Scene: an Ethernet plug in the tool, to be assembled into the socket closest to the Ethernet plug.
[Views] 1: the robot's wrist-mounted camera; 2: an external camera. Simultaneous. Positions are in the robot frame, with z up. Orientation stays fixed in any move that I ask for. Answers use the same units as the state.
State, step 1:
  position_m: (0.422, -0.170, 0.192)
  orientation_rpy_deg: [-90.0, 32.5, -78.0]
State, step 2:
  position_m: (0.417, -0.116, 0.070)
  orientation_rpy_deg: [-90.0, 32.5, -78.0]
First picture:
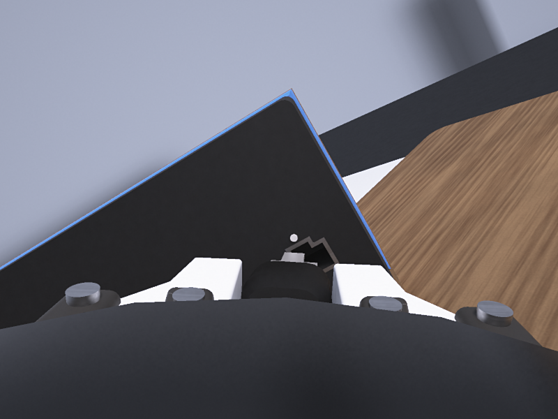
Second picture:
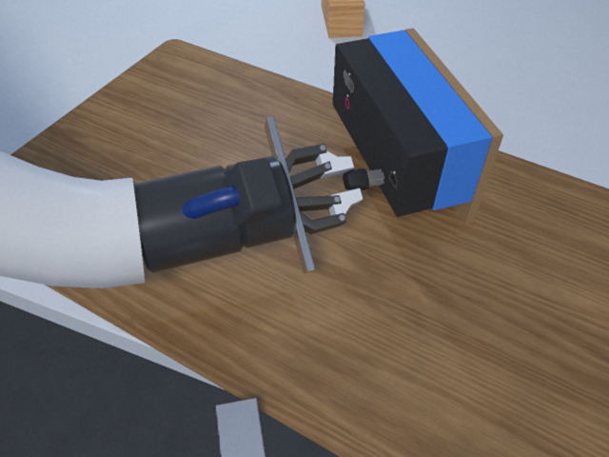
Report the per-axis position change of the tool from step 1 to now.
(-0.005, 0.054, -0.122)
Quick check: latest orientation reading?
[-90.0, 32.5, -78.0]
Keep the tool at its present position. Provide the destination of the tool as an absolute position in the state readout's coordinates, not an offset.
(0.417, -0.116, 0.070)
